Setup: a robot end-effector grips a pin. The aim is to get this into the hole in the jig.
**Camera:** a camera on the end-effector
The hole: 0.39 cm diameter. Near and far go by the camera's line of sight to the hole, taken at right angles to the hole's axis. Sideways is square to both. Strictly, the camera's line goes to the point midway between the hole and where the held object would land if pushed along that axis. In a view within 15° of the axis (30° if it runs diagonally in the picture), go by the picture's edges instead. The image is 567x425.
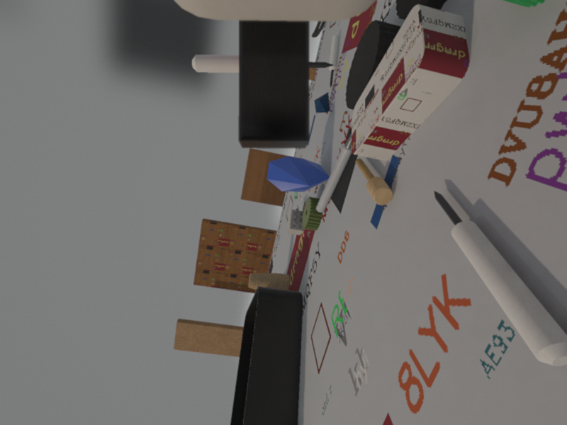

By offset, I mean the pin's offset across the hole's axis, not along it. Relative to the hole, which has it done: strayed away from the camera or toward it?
away
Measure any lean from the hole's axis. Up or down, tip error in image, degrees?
Up 11°
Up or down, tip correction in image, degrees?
Down 11°
